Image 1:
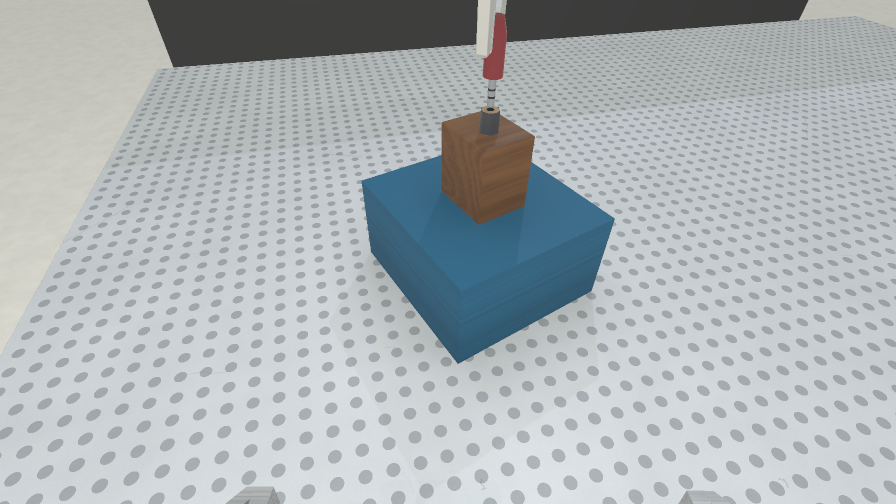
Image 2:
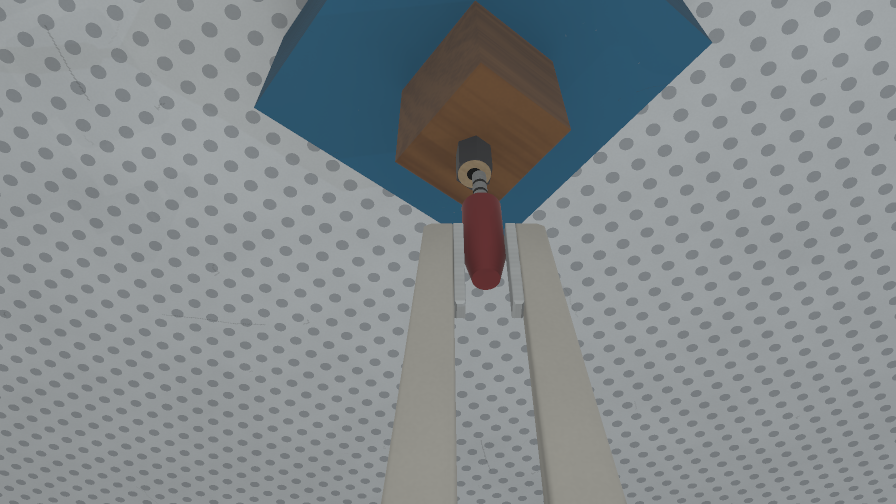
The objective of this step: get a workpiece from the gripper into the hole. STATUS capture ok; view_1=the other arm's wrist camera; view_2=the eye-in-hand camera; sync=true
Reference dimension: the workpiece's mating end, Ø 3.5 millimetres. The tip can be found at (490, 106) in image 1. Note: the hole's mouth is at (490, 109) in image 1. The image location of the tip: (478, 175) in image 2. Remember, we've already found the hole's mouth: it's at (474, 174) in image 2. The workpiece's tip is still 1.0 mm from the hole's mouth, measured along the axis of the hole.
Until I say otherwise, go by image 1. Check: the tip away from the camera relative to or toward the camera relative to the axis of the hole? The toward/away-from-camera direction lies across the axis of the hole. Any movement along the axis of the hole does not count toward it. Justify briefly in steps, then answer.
Image 1: tip at (490, 106), hole at (490, 109)
Image 2: tip at (478, 175), hole at (474, 174)
Let g be the gap along the axis, d the offset away from image 1's camera, and s the offset to the right in image 1
s ≈ -0.1 mm
In image 1 it looks 1.4 mm out along the axis: 0.91 g + 0.41 d = 1.4
In image 2 it looks 1.1 mm across the axis (right is positive): 0.99 d + 0.16 s = 1.1
Solving: g = 1.0 mm, d = 1.1 mm
=> away

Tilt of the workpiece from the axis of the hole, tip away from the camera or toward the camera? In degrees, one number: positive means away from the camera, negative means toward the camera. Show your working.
If it were straight, the workpiece would be seen about 66° from end-on
It's seen about 66° from end-on
Its tail end leans 66 - 66 = 0°
=> 0

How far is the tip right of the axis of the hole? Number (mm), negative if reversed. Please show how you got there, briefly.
Tip at (490, 106), hole at (490, 109)
Gap along the axis ≈ 1.0 mm
Pushed straight in, it lands at (490, 108)
Its miss has a component of 0.2 px left
Scale that way ≈ 2.16 px/mm
Offset = 0.2 / 2.16 = 0.1 mm
=> -0.1
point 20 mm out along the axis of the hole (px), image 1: (493, 65)
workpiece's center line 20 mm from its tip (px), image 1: (493, 62)
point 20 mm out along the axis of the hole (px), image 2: (477, 222)
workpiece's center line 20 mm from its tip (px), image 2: (482, 223)
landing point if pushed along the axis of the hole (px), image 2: (478, 172)
